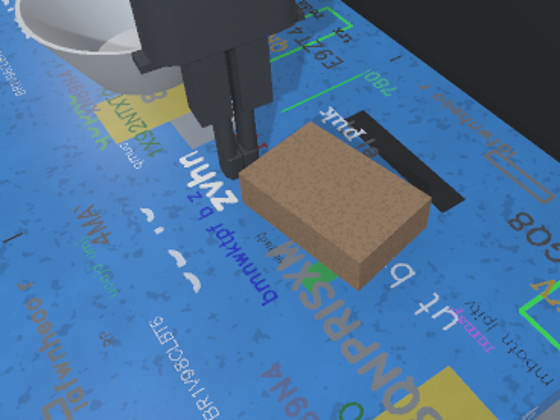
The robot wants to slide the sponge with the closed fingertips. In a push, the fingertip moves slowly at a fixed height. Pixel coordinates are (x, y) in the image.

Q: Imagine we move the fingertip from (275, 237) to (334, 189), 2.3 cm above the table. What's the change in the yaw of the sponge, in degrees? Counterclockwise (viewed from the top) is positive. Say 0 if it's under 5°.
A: 0

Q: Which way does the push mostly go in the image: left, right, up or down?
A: right
